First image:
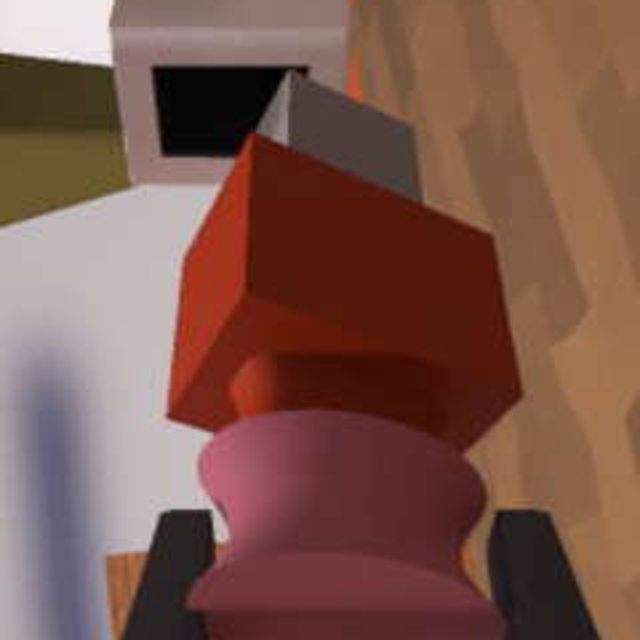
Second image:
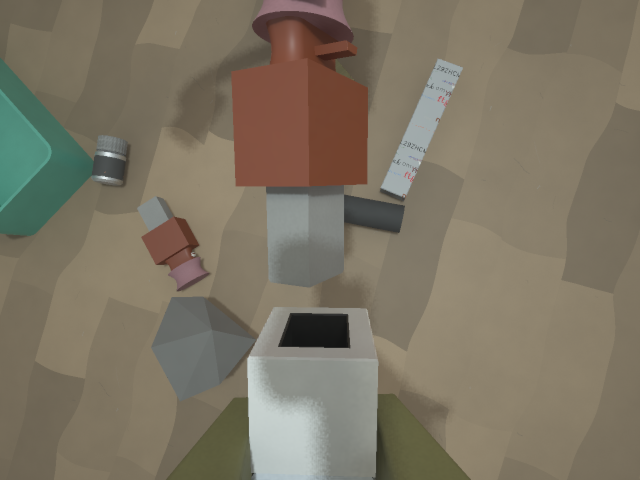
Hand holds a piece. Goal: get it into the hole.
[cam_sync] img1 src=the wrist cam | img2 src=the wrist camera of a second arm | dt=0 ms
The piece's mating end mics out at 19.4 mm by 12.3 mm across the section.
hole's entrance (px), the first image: (232,113)
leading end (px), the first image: (331,131)
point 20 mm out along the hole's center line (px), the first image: (226,198)
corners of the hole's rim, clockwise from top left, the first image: (154,68), (306,68), (305,155), (164,155)
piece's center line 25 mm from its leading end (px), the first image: (335,248)
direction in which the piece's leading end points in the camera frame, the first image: [0.01, -0.78, 0.62]
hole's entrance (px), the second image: (316,328)
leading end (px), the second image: (308,277)
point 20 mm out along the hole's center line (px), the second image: (316,246)
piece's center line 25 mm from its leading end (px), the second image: (306,184)
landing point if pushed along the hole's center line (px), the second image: (308,309)
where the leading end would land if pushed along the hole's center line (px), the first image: (330,94)
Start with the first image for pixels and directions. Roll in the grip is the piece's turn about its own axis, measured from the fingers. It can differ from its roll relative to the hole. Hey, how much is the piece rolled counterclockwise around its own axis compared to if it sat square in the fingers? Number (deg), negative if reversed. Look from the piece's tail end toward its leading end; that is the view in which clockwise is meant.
-27
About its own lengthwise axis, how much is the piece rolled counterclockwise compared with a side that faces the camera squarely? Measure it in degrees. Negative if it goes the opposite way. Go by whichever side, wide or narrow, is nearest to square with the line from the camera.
-30
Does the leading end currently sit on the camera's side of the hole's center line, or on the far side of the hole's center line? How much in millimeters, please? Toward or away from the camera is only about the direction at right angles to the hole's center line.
3 mm to the camera's side
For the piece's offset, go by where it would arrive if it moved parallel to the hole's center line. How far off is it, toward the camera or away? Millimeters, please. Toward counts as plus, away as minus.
+3 mm
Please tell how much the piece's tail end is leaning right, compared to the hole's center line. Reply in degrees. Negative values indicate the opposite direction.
0
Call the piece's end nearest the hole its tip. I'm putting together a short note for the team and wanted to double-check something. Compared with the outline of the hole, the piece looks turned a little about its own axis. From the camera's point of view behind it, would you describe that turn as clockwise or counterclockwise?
Clockwise
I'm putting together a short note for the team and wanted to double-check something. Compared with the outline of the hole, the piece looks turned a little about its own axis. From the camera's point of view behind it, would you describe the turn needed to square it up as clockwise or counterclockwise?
Counterclockwise
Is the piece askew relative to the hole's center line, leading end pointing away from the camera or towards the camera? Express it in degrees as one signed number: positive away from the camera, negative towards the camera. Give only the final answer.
+1
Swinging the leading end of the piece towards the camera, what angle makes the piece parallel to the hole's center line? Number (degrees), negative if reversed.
+1
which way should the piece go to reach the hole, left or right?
left
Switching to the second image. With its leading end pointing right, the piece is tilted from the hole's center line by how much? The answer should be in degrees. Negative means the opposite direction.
+1
